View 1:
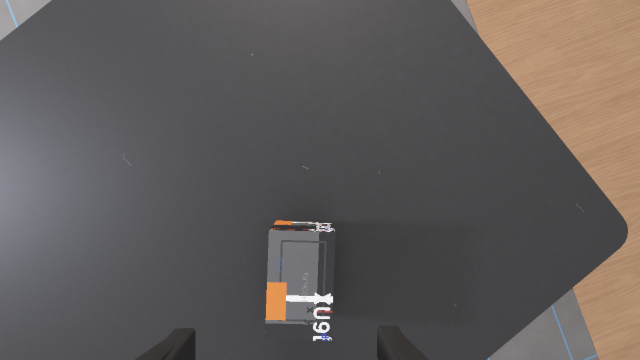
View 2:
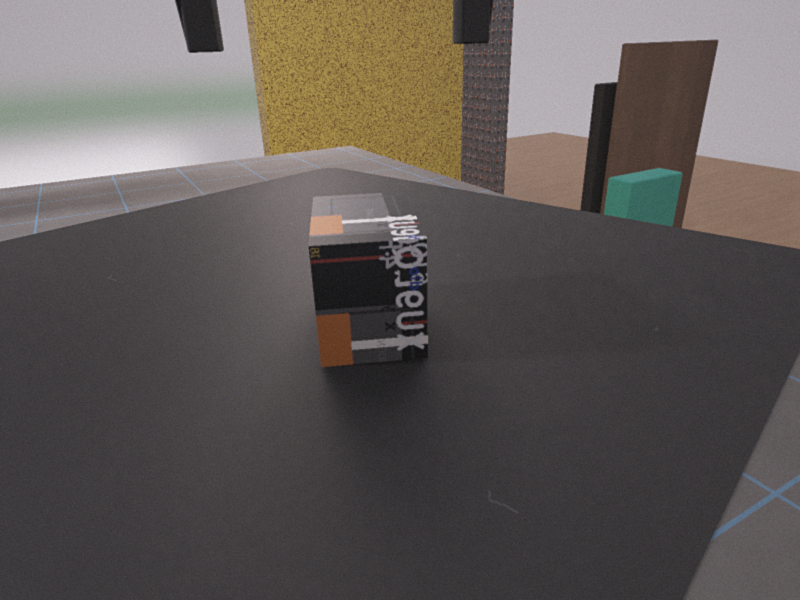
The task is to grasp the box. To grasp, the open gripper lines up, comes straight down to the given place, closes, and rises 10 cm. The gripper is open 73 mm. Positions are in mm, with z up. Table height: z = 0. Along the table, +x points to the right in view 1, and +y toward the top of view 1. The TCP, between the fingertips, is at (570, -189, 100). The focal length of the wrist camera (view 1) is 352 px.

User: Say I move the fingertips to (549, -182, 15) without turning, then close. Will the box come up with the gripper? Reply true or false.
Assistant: false

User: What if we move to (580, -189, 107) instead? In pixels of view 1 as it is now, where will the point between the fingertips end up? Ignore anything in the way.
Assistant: (310, 350)

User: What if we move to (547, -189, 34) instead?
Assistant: (254, 291)

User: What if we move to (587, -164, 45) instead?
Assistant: (323, 251)

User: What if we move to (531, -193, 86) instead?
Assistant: (199, 337)

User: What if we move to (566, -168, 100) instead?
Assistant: (275, 290)
